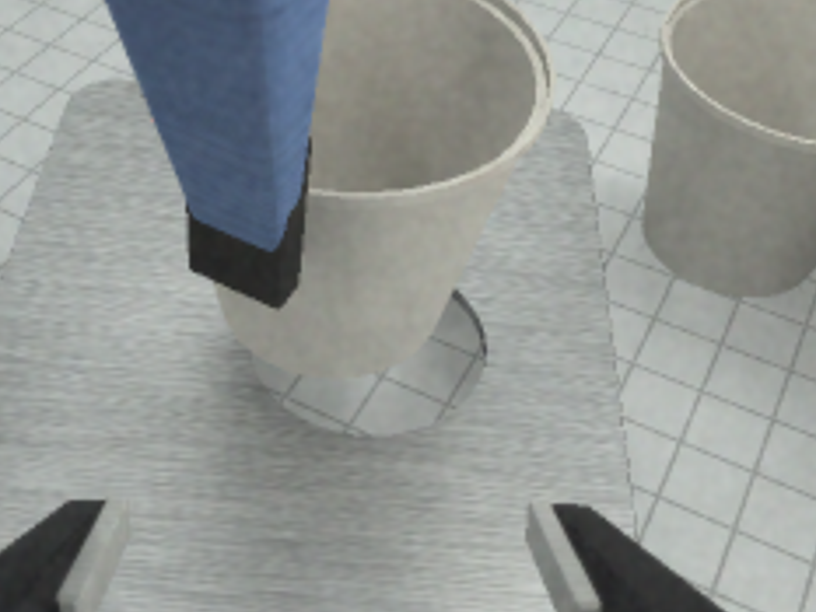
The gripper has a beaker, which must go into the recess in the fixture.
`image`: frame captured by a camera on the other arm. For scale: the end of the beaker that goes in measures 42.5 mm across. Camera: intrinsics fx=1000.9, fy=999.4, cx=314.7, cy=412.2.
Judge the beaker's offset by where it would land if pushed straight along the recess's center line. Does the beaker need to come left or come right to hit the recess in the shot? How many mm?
Right, 7.8 mm

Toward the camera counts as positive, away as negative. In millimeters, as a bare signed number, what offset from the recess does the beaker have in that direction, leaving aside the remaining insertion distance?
-1.5

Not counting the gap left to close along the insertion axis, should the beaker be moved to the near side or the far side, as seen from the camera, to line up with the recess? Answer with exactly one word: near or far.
near

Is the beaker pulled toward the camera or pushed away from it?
pushed
